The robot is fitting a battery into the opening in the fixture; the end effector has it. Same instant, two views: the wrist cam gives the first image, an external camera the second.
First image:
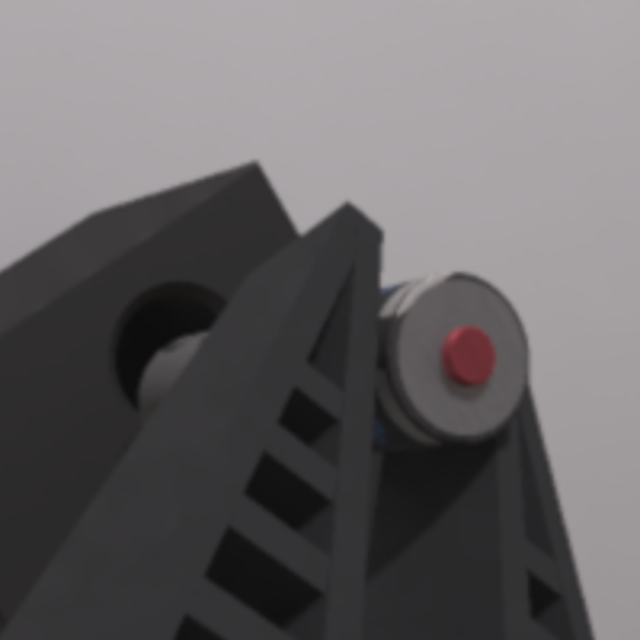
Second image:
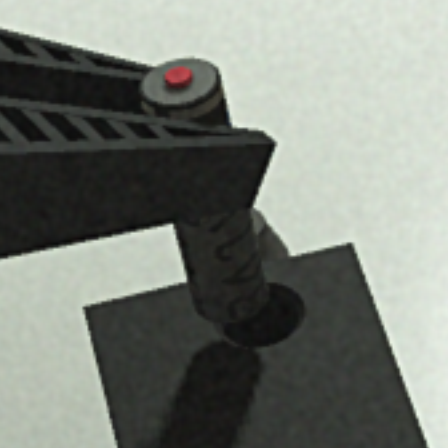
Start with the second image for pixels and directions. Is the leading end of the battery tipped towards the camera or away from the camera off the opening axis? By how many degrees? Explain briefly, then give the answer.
If it were straight, the battery would be seen about 47° from end-on
It's seen about 50° from end-on
Its back end leans 50 - 47 = 3° away from the camera, so its leading end points towards the camera
Final answer: 3° towards
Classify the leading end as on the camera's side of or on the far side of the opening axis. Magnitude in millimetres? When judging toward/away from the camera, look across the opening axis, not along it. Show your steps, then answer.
The second image: leading end at [231, 299], opening at [259, 314]
The first image: leading end at [199, 402], opening at [182, 359]
Let g be the gap along the axis, d the offset away from the second image's camera, and s the offset to the right in the second image
s ≈ -4.6 mm
In the second image it looks 3.7 mm out along the axis: 0.72 g + 0.69 d + 0.01 s = 3.7
In the first image it looks 4.8 mm across the axis (down is positive): -0.93 d - 0.37 s = 4.8
Solving: g = 8.4 mm, d = -3.3 mm
Final answer: 3.3 mm to the camera's side
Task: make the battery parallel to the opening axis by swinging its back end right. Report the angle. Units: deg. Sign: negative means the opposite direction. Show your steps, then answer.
Leading end at [231, 299]
50 mm back along its center line: [179, 81]
If it were straight, that would be at [189, 88]
The difference has a component of 8.3 px left
At about 5.87 px/mm, that's 8.3 / 5.87 = 1.4 mm
Its back end leans asin(1.4 / 50) = 2° that way, so its leading end points right
Final answer: 2
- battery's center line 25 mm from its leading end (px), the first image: [314, 382]
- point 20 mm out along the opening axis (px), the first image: [273, 347]
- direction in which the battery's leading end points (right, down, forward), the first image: [-0.60, 0.16, 0.79]
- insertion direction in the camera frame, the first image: [-0.64, 0.13, 0.76]
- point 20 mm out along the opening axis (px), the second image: [244, 237]
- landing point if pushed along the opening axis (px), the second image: [237, 331]
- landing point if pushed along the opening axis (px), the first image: [163, 405]
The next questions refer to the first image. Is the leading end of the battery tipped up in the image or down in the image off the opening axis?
down
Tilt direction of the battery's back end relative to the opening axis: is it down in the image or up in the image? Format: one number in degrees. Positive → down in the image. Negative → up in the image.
-2
